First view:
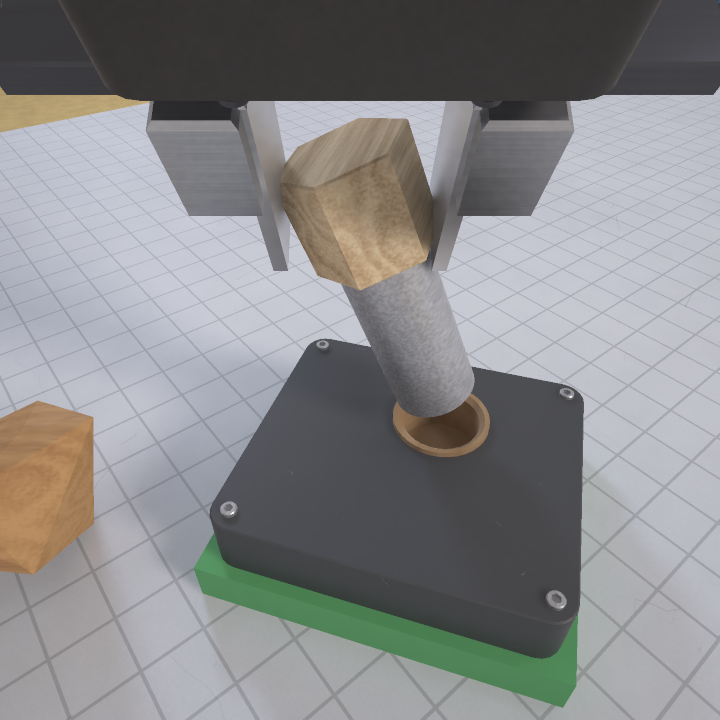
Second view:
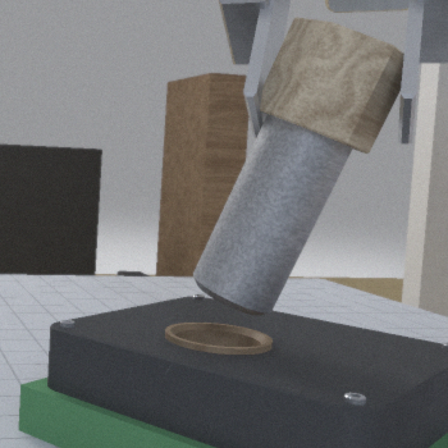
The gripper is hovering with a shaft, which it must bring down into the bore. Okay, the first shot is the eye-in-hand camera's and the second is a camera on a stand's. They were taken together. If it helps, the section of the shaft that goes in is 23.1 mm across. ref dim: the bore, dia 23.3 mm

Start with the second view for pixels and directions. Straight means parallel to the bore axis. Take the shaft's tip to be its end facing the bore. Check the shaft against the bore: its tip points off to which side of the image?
Left
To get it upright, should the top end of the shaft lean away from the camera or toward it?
away
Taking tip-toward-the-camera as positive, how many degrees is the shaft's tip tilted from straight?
-3 degrees
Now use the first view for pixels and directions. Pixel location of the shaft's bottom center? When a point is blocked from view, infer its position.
[436, 390]
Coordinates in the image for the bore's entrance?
[441, 416]
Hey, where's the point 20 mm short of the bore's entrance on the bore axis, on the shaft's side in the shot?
[447, 365]
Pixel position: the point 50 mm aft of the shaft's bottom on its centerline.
[378, 249]
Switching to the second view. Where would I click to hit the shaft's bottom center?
[229, 298]
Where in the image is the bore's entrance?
[218, 334]
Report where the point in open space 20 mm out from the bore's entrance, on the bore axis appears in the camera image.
[222, 263]
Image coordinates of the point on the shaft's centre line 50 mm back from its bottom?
[309, 130]
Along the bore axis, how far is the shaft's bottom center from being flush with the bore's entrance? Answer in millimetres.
10.5 mm
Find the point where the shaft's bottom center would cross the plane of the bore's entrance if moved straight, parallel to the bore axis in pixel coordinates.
[226, 335]
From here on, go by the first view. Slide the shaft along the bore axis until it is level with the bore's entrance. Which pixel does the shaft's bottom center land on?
[433, 416]
